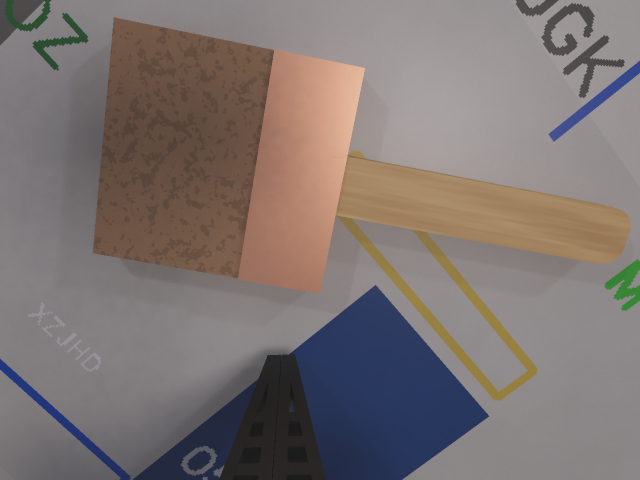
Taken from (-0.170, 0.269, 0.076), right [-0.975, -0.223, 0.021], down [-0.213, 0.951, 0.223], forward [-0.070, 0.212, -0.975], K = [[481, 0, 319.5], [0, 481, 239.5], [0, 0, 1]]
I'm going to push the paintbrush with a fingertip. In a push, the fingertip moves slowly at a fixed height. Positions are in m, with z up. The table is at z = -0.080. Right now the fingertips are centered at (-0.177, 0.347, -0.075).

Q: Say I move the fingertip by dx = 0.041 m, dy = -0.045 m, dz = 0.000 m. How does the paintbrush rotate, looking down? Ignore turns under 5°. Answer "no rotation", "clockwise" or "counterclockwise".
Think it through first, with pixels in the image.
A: The push goes from (281, 362) to (184, 210).
In the image, it goes mostly up.
The center of mass is at (308, 178).
The push's line passes left of the center of mass.
Pushing up, left of the center of mass, turns it clockwise.
Answer: clockwise

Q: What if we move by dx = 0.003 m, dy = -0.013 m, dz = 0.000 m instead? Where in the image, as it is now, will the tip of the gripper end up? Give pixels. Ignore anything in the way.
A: (281, 325)

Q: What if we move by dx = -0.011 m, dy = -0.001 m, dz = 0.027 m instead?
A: (315, 409)

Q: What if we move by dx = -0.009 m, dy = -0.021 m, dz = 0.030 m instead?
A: (323, 353)
